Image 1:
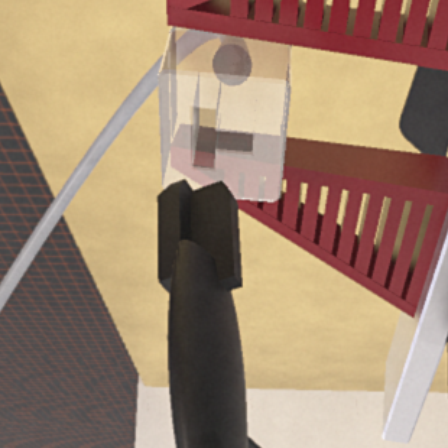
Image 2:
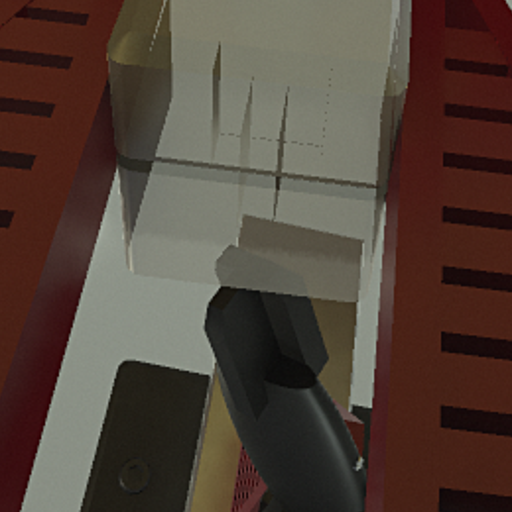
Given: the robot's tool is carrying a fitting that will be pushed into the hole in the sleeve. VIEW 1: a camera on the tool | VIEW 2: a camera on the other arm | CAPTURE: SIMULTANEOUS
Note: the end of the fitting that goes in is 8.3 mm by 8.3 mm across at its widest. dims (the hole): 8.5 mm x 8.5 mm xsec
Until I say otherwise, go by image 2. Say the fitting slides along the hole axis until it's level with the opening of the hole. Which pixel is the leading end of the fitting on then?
(239, 167)

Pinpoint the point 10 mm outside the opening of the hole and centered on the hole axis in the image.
(258, 257)

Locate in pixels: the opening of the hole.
(262, 186)

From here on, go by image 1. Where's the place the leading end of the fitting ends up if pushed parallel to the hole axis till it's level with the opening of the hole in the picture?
(212, 125)

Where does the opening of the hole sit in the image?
(222, 141)

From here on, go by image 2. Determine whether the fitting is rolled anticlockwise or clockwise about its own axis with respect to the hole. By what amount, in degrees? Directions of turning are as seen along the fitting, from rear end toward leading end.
Anticlockwise, 27°

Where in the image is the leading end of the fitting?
(235, 280)

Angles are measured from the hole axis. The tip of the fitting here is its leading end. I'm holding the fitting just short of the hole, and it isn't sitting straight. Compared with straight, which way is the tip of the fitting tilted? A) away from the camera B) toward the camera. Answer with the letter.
A

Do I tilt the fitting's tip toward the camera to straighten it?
Yes.

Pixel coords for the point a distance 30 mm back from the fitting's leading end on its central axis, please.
(304, 467)

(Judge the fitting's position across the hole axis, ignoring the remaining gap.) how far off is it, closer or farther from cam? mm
farther, 2 mm

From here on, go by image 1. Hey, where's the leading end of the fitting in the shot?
(202, 192)

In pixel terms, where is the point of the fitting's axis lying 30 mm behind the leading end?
(211, 410)

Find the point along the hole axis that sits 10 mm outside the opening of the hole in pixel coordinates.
(217, 180)

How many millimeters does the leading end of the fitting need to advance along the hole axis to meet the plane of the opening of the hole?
17 mm
